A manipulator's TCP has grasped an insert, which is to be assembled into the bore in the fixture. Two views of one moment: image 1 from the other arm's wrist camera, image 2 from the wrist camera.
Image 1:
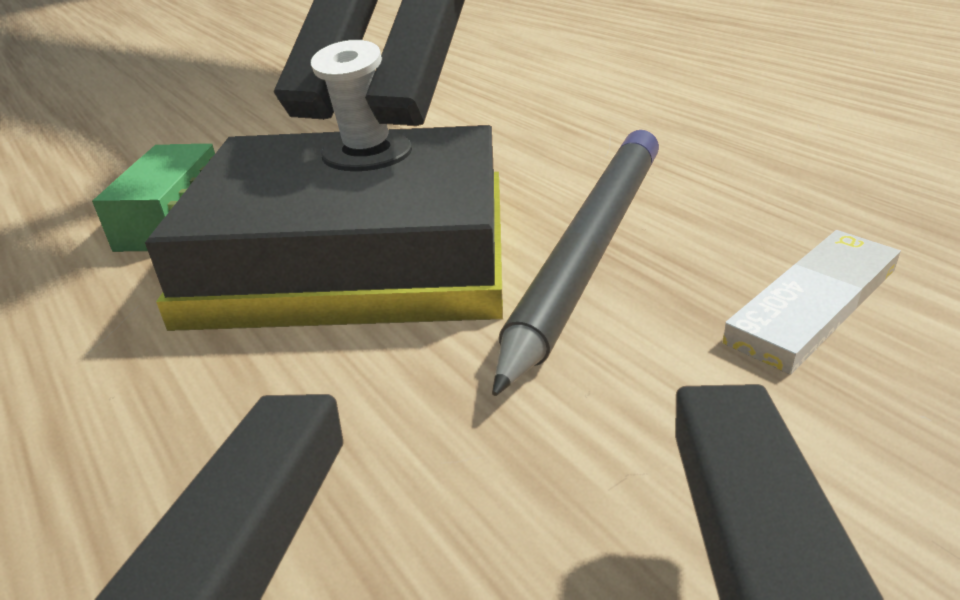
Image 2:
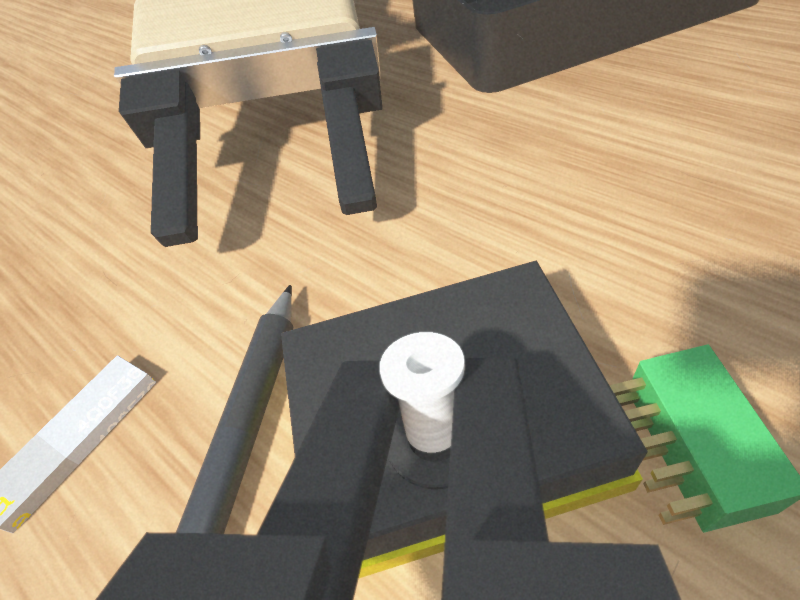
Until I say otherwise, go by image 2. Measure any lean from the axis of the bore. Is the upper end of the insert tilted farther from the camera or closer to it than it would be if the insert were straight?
farther
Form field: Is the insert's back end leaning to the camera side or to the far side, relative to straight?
The back end leans 11.1° to the far side.
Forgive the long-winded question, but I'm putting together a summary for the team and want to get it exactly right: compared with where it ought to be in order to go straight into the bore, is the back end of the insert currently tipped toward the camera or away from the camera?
Away
